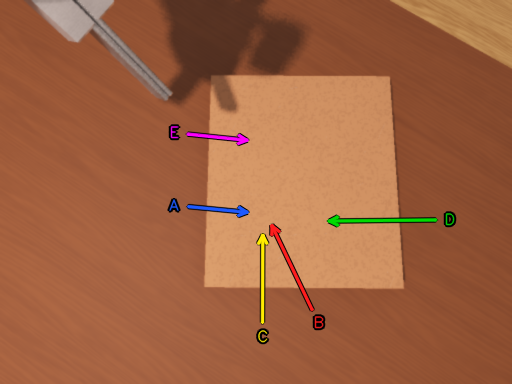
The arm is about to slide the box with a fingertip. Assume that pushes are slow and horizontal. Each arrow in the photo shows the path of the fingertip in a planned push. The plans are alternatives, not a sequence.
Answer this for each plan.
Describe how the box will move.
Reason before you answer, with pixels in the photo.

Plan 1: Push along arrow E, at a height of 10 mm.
Center of mass: [300, 178]
Path: [188, 134] to [246, 140]
Looking along the push, its line passes 35 mm left of the center of mass.
Pushing on the left turns it clockwise.
Answer: It slides, and turns clockwise by about 5° (seen from above).

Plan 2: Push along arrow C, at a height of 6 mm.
Center of mass: [300, 178]
Path: [262, 322] to [262, 235]
Looking along the push, its line passes 38 mm left of the center of mass.
Pushing on the left turns it clockwise.
Answer: It slides, and turns clockwise by about 15° (seen from above).

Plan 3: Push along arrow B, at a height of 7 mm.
Center of mass: [300, 178]
Path: [312, 309] to [272, 225]
Looking along the push, its line passes 47 mm left of the center of mass.
Pushing on the left turns it clockwise.
Answer: It slides, and turns clockwise by about 20° (seen from above).

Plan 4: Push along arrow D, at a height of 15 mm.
Center of mass: [300, 178]
Path: [435, 219] to [329, 221]
Looking along the push, its line passes 44 mm left of the center of mass.
Pushing on the left turns it clockwise.
Answer: It slides, and turns clockwise by about 15° (seen from above).
